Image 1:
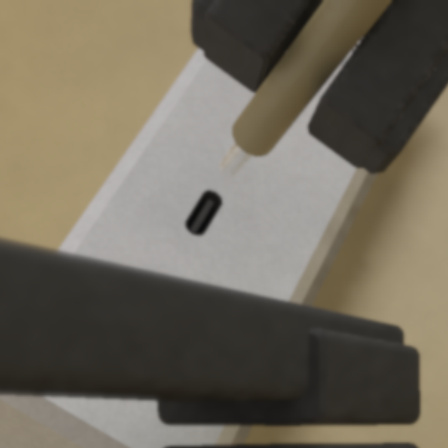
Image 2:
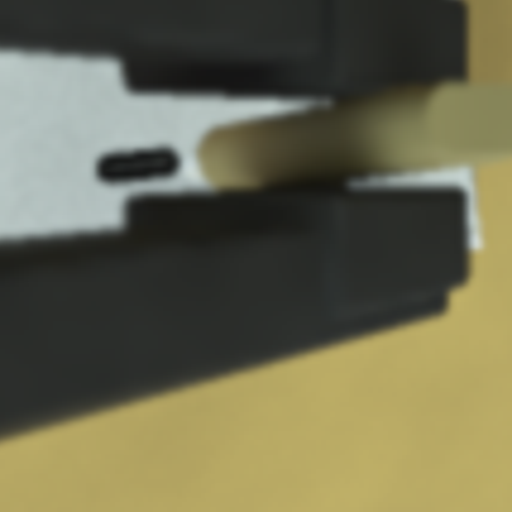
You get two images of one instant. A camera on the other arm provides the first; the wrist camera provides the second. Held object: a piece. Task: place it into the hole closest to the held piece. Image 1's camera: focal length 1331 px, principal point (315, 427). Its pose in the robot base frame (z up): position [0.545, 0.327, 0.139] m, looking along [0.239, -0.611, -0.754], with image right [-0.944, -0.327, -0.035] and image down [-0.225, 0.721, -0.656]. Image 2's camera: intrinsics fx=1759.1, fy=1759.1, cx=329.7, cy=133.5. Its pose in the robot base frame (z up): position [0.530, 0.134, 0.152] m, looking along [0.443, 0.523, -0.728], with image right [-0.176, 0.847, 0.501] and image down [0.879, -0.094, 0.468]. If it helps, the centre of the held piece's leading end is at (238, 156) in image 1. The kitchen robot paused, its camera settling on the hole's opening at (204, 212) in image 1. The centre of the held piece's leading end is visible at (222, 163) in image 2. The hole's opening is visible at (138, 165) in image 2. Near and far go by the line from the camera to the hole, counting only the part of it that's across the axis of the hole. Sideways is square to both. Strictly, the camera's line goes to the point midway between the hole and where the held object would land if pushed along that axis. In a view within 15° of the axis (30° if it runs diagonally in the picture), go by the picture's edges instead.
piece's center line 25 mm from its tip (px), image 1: (339, 25)
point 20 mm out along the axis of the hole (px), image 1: (262, 114)
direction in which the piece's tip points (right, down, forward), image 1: [-0.49, 0.42, 0.77]
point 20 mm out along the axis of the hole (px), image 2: (242, 167)
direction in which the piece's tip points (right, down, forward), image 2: [-0.52, 0.09, 0.85]
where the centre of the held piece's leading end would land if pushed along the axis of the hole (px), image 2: (154, 162)
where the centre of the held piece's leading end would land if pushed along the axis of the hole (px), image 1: (199, 220)
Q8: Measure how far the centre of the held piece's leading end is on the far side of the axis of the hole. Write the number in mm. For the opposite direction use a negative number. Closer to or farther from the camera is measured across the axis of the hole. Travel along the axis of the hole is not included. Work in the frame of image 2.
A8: +2
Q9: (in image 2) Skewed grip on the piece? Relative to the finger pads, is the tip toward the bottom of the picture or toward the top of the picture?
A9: down
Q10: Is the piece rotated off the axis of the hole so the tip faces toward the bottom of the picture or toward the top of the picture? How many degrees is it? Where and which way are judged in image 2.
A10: down, 5°
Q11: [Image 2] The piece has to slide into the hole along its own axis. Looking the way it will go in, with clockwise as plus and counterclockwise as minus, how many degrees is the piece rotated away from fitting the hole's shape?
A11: +5°
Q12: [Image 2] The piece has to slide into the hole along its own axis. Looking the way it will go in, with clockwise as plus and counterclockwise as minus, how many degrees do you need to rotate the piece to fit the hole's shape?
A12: -5°
